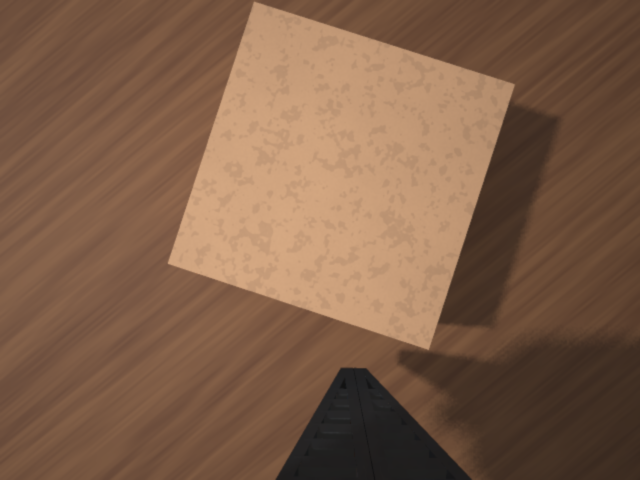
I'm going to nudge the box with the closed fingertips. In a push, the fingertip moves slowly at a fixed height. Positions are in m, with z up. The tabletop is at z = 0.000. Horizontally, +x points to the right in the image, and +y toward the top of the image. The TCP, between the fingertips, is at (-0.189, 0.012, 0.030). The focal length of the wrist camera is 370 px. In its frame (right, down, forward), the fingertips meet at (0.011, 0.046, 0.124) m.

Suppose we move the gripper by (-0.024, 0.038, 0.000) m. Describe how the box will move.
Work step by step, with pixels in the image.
The push goes from (353, 375) to (282, 261).
In the image, it goes mostly up.
The center of mass is at (338, 185). Projected to the push's height, it's at (339, 181).
The push's line passes left of the center of mass.
Pushing up, left of the center of mass, turns it clockwise.
Answer: It slides, and turns clockwise by about 15° (seen from above).

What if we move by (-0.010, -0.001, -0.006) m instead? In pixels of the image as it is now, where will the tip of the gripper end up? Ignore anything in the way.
(323, 371)
